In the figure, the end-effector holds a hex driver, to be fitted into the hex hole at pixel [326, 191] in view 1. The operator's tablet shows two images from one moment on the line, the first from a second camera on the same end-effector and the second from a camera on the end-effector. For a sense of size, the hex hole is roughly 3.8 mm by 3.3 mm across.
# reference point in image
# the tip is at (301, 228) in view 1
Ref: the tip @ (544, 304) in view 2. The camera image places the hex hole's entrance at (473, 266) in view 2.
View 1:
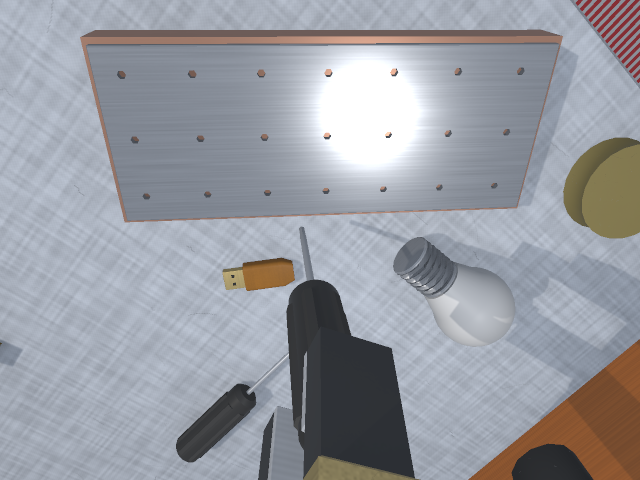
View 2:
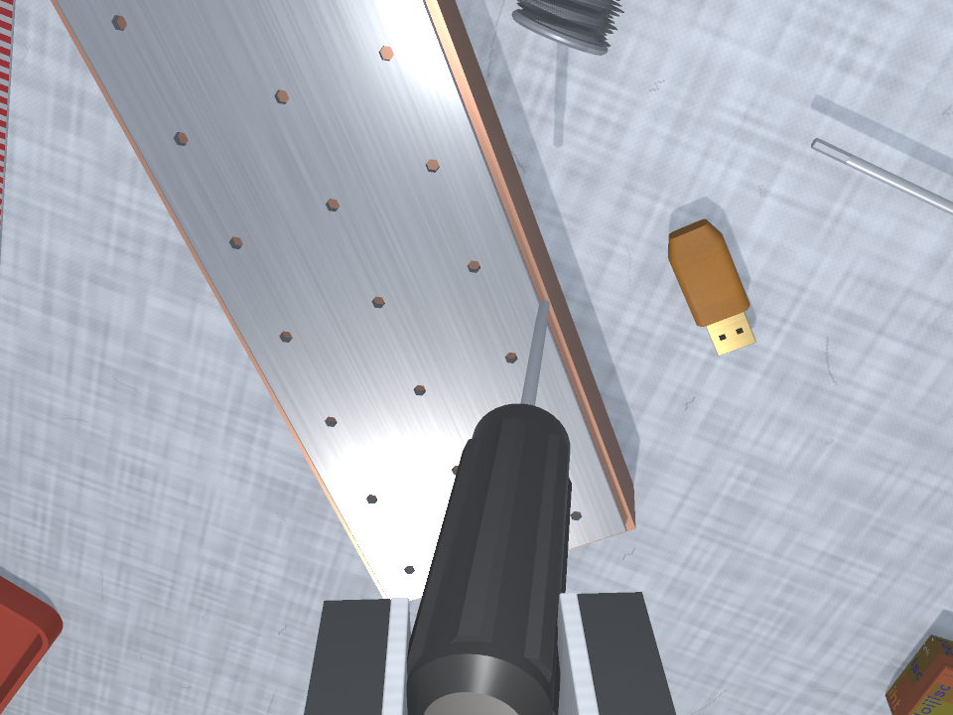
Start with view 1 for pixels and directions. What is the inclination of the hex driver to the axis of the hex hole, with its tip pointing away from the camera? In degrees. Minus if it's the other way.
8
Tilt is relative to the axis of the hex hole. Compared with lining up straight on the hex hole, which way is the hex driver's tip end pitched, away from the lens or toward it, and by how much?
Away from the lens, 8°
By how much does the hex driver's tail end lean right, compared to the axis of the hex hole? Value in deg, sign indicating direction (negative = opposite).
2
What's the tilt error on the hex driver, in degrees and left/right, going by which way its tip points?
2° left
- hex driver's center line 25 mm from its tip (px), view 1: (305, 250)
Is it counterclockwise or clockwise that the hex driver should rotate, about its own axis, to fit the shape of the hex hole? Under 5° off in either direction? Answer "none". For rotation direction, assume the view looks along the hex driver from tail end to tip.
counterclockwise
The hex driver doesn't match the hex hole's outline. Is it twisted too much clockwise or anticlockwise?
clockwise
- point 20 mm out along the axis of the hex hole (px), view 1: (330, 209)
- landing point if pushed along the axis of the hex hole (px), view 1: (300, 218)
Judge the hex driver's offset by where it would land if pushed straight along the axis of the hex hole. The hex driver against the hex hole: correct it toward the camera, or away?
toward the camera
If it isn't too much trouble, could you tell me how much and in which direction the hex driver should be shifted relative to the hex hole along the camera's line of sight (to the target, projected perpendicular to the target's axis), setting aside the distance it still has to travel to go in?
12.7 mm toward the camera
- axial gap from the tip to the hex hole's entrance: 11.1 mm
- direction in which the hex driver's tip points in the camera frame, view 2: [0.12, -0.45, 0.88]
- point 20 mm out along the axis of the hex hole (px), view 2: (473, 291)
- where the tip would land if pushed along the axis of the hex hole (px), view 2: (541, 290)
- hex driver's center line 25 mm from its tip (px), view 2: (537, 344)
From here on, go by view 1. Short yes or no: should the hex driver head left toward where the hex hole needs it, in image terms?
No
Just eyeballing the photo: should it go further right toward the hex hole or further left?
It should go further right.
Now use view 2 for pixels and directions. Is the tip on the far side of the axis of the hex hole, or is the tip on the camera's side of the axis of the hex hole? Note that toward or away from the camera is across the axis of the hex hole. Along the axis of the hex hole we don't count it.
far side
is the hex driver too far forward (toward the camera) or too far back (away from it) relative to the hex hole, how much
too far back, 8.6 mm
